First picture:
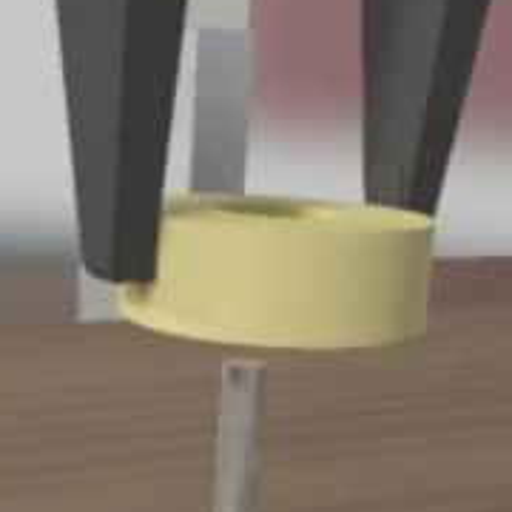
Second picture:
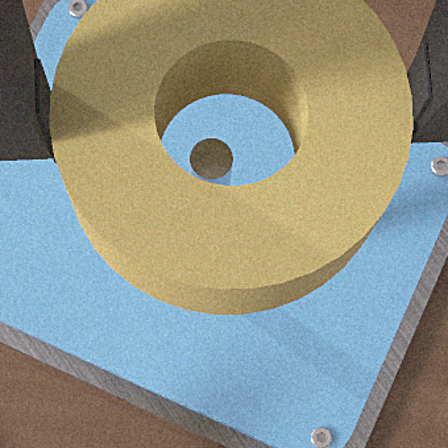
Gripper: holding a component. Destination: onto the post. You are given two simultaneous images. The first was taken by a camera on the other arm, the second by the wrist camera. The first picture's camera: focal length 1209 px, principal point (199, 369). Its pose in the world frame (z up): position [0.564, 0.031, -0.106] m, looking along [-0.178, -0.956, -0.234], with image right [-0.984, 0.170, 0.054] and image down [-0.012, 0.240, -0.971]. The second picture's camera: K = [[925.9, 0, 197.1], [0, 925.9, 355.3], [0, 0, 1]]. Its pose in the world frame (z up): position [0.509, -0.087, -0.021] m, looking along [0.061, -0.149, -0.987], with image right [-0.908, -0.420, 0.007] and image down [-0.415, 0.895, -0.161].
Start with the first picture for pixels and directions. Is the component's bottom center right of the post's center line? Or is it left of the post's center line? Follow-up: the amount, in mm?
right, 3.2 mm
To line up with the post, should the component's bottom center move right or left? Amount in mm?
left, 3.2 mm
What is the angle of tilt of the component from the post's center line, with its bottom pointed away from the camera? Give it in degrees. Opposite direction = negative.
0
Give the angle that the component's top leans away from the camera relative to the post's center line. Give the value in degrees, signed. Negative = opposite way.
0
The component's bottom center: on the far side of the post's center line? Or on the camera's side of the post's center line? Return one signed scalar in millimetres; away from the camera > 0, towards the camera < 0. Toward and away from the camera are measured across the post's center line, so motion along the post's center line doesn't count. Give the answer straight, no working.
-1.0
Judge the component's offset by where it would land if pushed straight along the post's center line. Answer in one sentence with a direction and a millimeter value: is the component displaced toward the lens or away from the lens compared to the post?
It is displaced 1.0 mm toward the lens.
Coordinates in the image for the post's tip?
(244, 363)
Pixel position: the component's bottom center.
(270, 316)
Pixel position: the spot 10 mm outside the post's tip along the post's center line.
(249, 293)
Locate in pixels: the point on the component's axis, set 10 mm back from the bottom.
(275, 244)
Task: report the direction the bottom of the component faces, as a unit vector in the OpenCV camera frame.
[-0.06, 0.97, 0.23]
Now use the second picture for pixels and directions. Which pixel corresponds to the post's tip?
(211, 158)
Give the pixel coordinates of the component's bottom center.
(226, 158)
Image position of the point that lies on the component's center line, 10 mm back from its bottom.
(229, 128)
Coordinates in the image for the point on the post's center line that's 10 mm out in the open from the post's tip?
(213, 130)
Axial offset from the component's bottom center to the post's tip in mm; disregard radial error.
7.2 mm
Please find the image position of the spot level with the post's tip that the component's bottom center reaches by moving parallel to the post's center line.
(224, 177)
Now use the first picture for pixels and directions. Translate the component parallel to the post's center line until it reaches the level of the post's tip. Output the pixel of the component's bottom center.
(266, 366)
